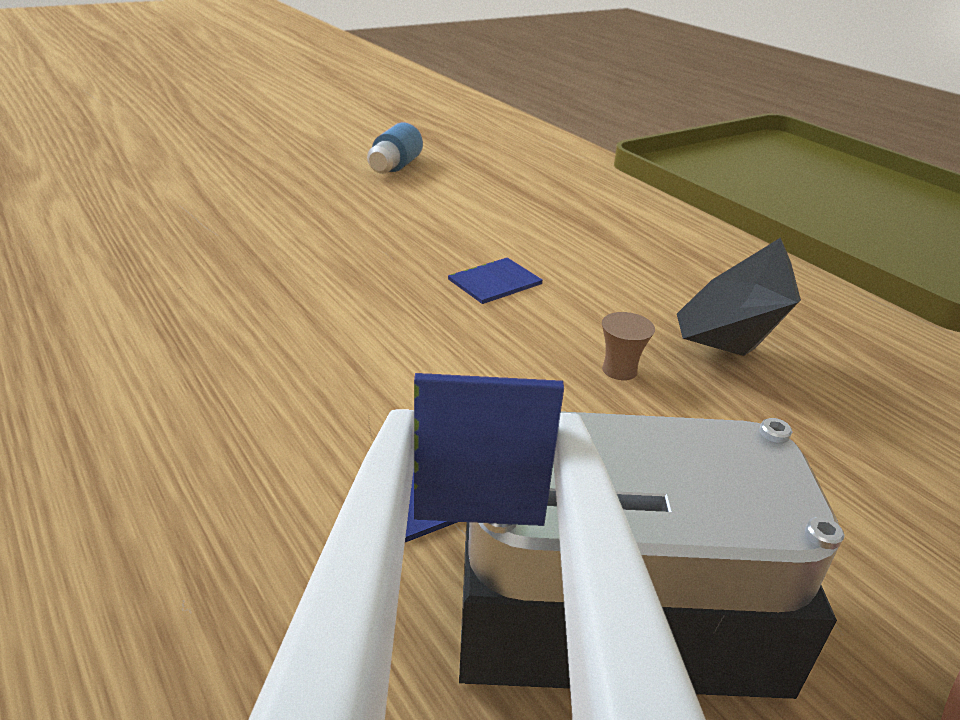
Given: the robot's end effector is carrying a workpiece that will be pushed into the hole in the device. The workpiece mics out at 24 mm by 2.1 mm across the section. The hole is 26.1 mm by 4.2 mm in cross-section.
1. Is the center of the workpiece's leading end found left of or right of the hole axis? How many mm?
Left, 22.5 mm
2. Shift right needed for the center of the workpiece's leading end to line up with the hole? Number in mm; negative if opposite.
22.5
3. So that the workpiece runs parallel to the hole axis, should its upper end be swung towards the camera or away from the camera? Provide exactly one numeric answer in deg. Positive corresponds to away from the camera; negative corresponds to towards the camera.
0.0
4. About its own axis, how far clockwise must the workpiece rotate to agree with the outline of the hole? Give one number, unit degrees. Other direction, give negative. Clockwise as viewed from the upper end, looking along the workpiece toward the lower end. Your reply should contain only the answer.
0.0
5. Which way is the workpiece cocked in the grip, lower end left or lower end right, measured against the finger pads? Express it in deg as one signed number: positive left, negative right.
2.3
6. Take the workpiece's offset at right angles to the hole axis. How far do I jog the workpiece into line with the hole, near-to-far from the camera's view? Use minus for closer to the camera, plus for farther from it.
+12.8 mm
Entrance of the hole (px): (601, 499)
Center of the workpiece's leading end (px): (479, 519)
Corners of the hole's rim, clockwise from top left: (535, 488), (665, 495), (669, 510), (536, 504)
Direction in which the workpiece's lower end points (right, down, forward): [-0.05, 0.82, 0.57]
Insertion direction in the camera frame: [-0.05, 0.82, 0.57]
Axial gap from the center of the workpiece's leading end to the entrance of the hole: 2.7 mm
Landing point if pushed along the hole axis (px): (478, 529)
